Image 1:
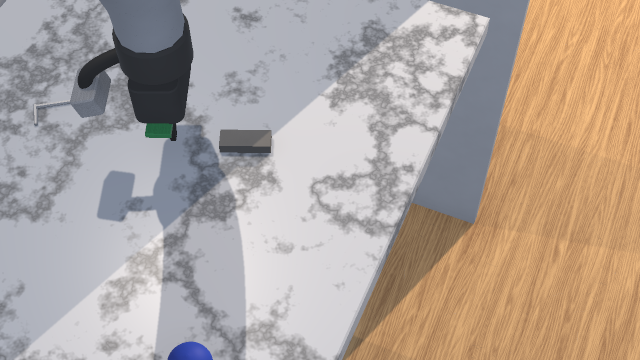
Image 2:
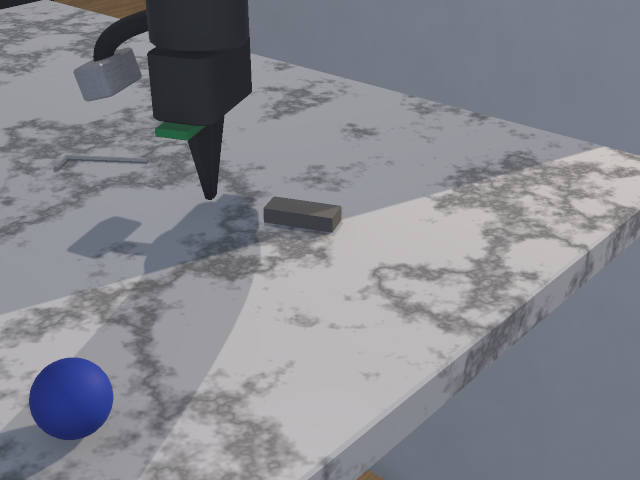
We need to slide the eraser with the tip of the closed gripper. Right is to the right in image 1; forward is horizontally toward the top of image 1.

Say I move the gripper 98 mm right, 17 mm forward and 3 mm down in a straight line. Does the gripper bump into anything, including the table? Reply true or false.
true
